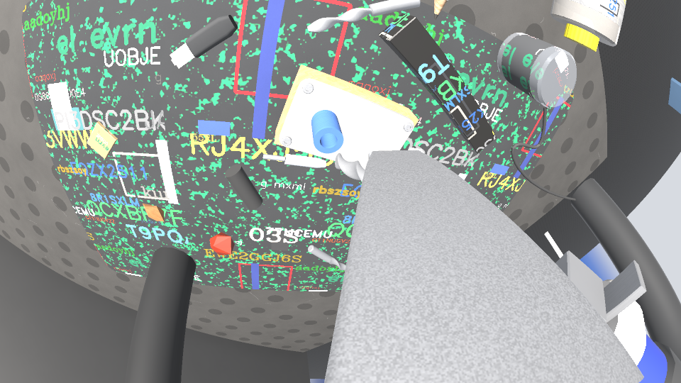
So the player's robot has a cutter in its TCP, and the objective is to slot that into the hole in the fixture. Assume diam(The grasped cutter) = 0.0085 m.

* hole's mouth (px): x=328, y=140
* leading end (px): x=338, y=161
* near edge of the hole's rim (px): x=326, y=133
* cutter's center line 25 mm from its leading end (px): x=359, y=172
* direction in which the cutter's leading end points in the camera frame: [-0.38, -0.31, 0.87]
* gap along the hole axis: 19.1 mm
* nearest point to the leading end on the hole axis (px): x=332, y=159
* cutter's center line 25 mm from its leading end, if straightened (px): x=346, y=192
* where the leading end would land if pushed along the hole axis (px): x=333, y=142

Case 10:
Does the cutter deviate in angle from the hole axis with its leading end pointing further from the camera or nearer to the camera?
further

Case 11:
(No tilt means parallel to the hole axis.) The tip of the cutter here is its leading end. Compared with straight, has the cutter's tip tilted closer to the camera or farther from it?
Farther from the camera.

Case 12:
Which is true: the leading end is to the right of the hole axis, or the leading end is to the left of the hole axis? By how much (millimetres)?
right, 2.8 mm

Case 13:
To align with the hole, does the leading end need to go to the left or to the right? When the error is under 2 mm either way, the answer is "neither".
left

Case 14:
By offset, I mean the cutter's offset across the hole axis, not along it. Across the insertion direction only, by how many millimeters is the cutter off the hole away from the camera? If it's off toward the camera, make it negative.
+1.6 mm

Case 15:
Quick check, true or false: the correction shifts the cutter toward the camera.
True
